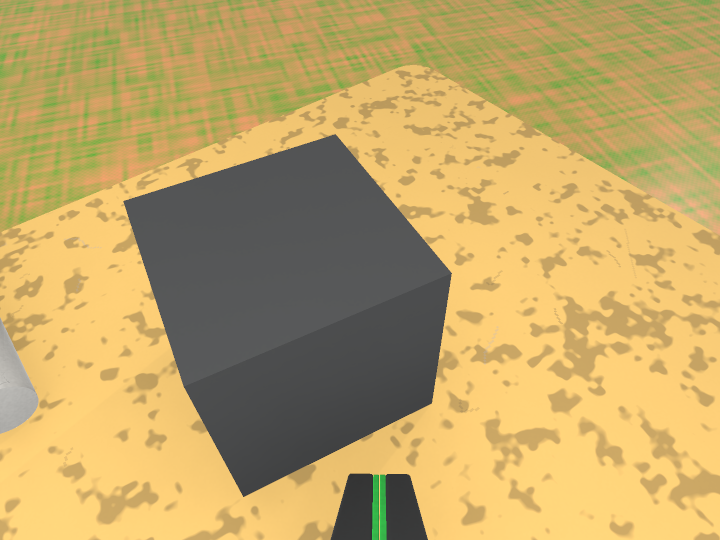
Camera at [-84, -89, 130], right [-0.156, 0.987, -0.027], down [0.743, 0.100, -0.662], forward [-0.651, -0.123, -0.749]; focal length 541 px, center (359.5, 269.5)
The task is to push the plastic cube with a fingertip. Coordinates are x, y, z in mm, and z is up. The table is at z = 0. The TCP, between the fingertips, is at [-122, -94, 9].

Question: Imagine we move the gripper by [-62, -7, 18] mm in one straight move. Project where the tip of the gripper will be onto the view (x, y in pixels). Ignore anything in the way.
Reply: [383, 243]

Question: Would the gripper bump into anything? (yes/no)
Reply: yes
